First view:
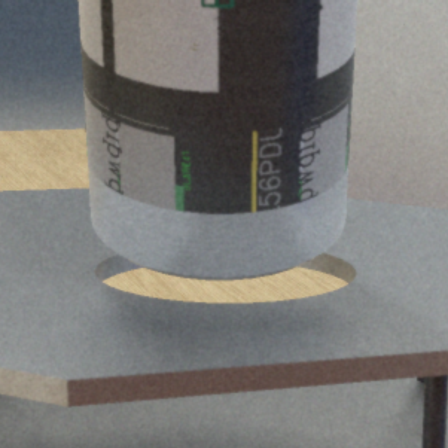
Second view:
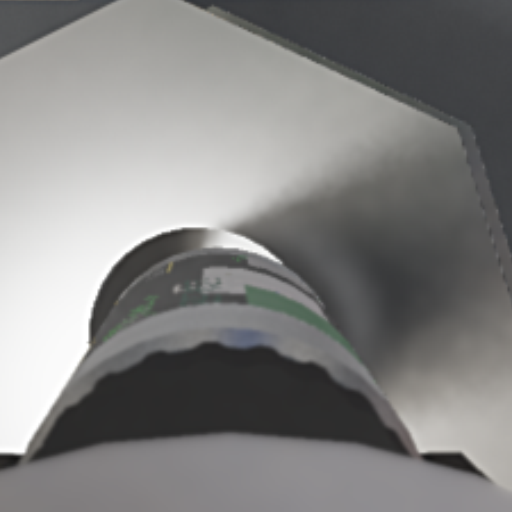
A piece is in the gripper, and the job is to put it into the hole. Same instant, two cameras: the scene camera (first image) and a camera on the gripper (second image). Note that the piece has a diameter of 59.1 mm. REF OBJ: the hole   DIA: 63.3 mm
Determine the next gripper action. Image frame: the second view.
Swing the piece's rear end 16° left, pivoting on its leading end. Move the piece 9.1 mm left. Then slide it straight in.
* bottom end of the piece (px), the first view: [219, 221]
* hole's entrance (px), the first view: [226, 269]
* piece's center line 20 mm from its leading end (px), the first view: [219, 142]
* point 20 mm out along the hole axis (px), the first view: [226, 188]
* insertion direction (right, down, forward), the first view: [-0.03, 0.96, 0.29]
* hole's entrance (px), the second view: [200, 352]
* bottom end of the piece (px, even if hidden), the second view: [218, 369]
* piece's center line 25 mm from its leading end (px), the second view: [219, 392]
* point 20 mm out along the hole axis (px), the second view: [175, 369]
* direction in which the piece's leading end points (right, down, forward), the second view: [0.00, -0.29, 0.96]
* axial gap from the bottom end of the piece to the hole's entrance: 13.9 mm
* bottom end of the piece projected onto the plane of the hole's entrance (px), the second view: [234, 357]
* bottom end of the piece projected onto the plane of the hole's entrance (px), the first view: [219, 278]
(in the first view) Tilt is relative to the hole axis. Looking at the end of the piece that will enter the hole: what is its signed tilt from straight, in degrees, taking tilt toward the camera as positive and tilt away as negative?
-17°
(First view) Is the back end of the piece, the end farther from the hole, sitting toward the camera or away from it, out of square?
Toward the camera
